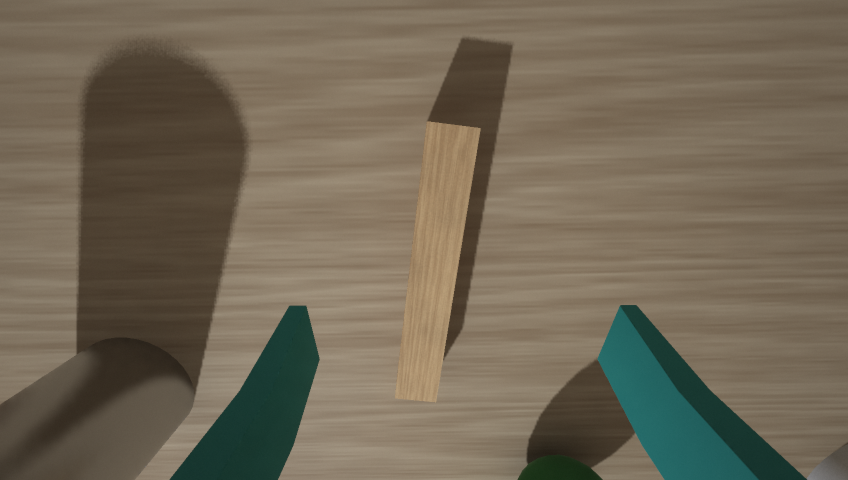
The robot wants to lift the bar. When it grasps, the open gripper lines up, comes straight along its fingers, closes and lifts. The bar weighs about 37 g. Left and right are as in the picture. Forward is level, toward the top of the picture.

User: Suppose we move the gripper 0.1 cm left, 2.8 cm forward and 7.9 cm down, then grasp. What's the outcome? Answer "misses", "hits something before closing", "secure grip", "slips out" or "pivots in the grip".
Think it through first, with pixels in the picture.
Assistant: Open fingertips: (357, 182) and (526, 182)
Their height above the table: 0.8 cm
Way in: clear.
The fingers overlap it by 1.7 cm from their tips.
Width at the pads: 2.3 cm
Once gripped, the pads press on it head-on.
Weight: about 37 g
Center of mass: (431, 271)
The pads can hold that.
Answer: secure grip

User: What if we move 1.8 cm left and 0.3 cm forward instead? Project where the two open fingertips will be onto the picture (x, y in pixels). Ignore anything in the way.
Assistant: (244, 322) and (542, 322)

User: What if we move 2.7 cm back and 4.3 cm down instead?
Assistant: (352, 330) and (542, 330)
